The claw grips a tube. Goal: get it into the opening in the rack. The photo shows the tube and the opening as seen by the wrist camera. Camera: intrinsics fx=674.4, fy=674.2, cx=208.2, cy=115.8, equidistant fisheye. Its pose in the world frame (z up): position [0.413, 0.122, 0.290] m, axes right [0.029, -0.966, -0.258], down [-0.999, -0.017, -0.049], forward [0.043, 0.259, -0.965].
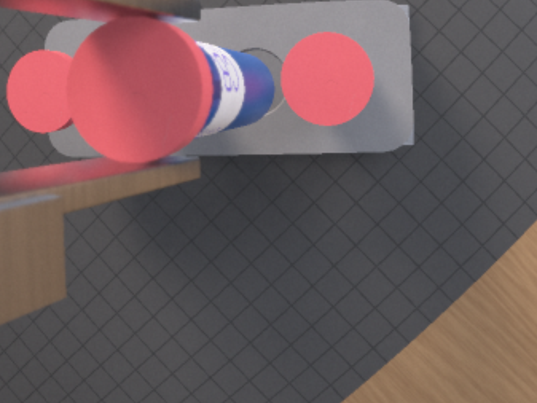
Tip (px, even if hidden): (239, 89)
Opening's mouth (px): (254, 82)
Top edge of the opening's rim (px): (254, 49)
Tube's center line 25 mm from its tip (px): (218, 89)
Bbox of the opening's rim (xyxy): [222, 49, 286, 115]
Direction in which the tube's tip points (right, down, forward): [0.27, -0.04, 0.96]
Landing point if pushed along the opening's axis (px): (262, 88)
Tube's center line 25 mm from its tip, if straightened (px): (219, 90)
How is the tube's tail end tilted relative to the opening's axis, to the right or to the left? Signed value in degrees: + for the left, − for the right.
1
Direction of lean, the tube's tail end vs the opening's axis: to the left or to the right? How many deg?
Left, 1°
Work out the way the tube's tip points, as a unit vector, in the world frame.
[0.09, -0.01, -1.00]
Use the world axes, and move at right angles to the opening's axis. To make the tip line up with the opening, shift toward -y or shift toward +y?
+y
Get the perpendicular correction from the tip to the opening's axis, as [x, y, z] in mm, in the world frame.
[2.0, 3.1, 0.2]
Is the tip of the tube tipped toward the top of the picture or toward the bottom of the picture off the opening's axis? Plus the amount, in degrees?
Down, 1°
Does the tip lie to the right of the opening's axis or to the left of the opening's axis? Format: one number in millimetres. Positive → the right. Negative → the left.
3.1
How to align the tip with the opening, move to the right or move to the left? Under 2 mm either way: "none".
Left
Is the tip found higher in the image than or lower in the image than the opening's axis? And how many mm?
Lower, 2.1 mm
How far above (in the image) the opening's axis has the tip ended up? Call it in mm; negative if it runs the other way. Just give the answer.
-2.1
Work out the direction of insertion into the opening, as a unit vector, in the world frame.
[0.10, 0.00, -1.00]
